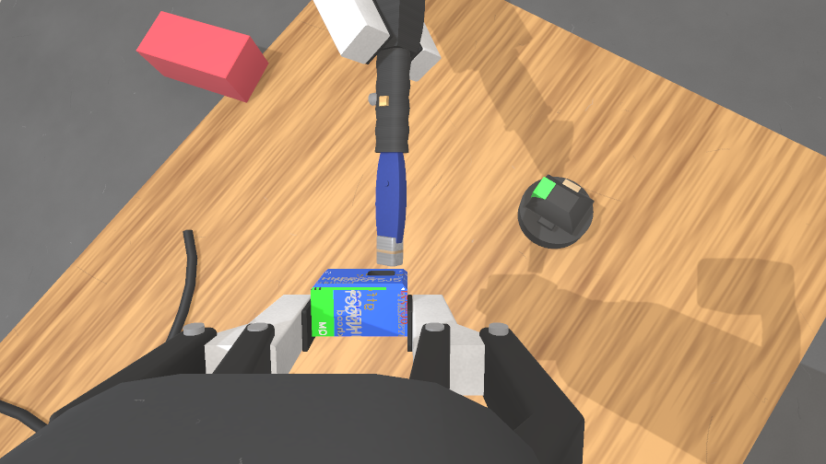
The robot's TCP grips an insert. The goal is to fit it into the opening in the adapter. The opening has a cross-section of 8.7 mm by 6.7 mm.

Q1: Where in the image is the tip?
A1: (389, 264)
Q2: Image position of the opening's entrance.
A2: (381, 273)
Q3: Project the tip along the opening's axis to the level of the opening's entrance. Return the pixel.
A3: (389, 273)
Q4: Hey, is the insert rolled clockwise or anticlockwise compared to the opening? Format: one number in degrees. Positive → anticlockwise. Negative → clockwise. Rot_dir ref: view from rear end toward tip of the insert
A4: -38
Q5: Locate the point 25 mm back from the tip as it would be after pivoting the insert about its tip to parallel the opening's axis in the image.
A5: (389, 187)
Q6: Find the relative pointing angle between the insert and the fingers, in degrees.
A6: 33
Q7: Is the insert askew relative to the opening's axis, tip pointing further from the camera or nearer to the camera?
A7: nearer
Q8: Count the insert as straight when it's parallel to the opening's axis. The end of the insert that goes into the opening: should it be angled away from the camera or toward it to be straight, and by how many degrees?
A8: Away from the camera, 2°
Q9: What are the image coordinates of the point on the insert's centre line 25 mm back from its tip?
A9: (391, 187)
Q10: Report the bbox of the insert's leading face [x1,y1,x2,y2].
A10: [375, 261, 404, 267]
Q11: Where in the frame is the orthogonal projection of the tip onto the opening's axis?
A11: (381, 264)
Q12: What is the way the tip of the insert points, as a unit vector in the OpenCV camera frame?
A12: [-0.02, 0.99, 0.11]
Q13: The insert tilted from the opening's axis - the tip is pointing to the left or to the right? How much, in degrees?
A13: 1° left
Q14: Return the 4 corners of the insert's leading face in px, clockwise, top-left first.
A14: (375, 263), (386, 261), (404, 264), (393, 267)
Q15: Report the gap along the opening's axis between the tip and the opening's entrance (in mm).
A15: 3.0
